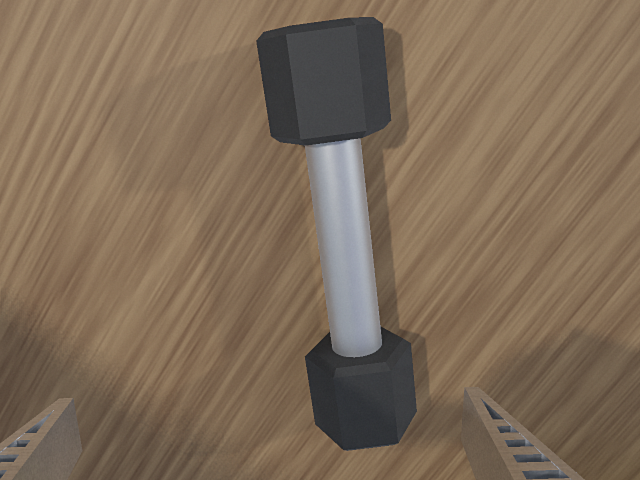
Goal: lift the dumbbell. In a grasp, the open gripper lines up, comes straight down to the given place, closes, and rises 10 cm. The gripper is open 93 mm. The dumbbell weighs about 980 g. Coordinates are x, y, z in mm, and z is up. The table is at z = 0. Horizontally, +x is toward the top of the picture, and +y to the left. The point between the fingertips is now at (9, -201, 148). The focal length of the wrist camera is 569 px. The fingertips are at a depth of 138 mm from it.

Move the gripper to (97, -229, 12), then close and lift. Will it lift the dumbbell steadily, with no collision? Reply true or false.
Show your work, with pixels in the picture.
Open fingertips: (239, 48) and (459, 45)
Their height above the table: 12 mm
Way in: clear.
The fingers overlap it by 32 mm from their tips.
Width at the pads: 52 mm
Once gripped, the pads press on it head-on.
Weight: about 980 g
Center of mass: (345, 246), 87 mm horizontally from the middle of where it's gripped
That's more twist than the pads can resist.
Answer: false

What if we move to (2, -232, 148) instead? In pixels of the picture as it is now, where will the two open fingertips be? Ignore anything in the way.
(208, 447) and (583, 436)

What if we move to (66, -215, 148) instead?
(107, 194) and (545, 185)
